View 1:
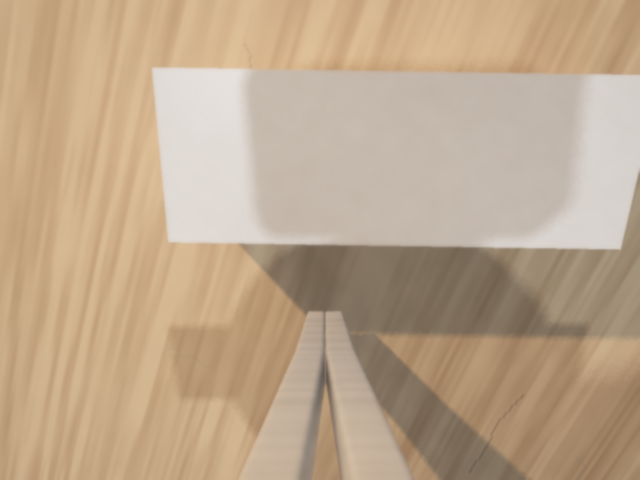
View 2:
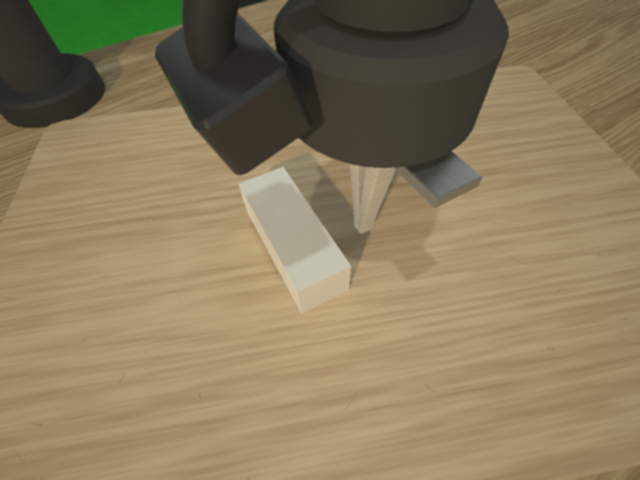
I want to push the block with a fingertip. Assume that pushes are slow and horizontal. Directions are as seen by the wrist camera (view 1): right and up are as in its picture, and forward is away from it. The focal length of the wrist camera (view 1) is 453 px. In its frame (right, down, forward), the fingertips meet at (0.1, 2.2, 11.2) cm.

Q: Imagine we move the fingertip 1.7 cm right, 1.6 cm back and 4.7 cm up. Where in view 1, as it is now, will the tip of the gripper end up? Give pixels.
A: (403, 120)

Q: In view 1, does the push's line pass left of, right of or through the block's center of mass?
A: Through it

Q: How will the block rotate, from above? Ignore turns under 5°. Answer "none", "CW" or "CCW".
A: none
